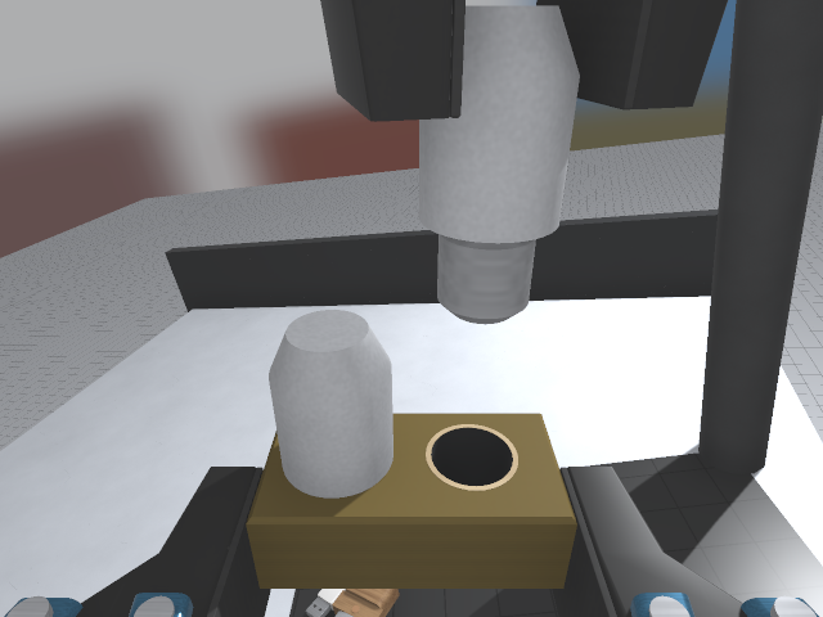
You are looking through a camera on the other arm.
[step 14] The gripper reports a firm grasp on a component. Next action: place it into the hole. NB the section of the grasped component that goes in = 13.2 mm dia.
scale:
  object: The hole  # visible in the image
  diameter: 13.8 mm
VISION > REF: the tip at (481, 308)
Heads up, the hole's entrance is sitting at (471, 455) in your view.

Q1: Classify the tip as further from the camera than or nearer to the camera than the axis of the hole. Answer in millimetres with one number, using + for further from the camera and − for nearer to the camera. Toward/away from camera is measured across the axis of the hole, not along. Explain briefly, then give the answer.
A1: Tip at (481, 308), hole at (471, 455)
Gap along the axis ≈ 27.7 mm
Pushed straight in, it lands at (471, 449)
Its miss has a component of 5.7 px further from the camera
Scale that way ≈ 4.14 px/mm
Offset = 5.7 / 4.14 = 1.4 mm
So: 1.4
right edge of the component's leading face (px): (513, 310)
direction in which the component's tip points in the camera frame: [0.00, 0.88, 0.48]
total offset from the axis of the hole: 1.4 mm
